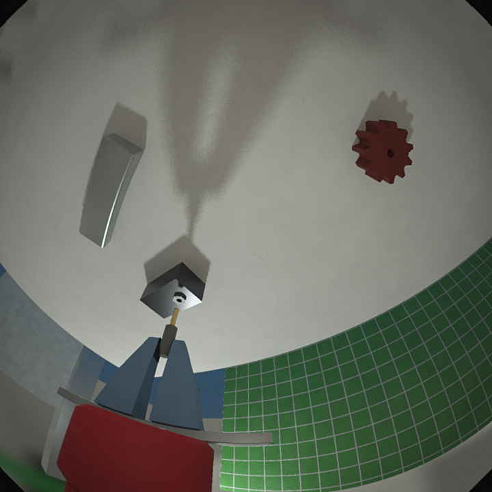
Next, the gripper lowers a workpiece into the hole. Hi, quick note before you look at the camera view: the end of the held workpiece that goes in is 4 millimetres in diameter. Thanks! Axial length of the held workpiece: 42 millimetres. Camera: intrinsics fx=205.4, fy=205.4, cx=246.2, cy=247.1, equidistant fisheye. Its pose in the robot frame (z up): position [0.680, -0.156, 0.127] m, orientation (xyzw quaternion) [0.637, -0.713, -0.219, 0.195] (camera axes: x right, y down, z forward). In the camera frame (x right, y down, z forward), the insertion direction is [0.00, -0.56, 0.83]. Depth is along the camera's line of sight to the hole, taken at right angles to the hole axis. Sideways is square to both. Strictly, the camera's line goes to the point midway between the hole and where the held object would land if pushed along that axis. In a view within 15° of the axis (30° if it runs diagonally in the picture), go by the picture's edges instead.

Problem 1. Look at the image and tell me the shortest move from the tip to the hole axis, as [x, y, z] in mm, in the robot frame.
[0.1, 0.1, 0.0]
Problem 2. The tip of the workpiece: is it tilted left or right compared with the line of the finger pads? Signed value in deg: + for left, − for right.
0.1
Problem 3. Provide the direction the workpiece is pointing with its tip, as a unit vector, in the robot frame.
[0.00, 0.00, -1.00]
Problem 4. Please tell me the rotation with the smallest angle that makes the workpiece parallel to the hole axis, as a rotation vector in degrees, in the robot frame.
[0, 0, 0]
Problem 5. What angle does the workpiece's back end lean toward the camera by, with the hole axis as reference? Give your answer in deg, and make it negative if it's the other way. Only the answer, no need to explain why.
0.2
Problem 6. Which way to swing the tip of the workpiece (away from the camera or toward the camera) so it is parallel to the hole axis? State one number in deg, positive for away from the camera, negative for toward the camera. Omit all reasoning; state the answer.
-0.2
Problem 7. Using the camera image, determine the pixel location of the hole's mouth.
(179, 300)
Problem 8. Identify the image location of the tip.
(177, 308)
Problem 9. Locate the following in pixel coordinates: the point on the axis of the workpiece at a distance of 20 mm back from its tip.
(170, 330)
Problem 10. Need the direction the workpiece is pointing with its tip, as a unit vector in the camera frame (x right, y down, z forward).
[0.00, -0.56, 0.83]
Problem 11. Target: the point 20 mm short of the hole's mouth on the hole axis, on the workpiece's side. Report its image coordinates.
(173, 320)
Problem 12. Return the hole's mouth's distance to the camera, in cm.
16.9 cm
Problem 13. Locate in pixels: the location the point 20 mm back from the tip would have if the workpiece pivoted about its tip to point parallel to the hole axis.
(170, 330)
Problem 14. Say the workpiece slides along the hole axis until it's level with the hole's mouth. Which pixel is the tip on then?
(179, 300)
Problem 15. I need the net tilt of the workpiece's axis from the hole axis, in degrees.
0.2
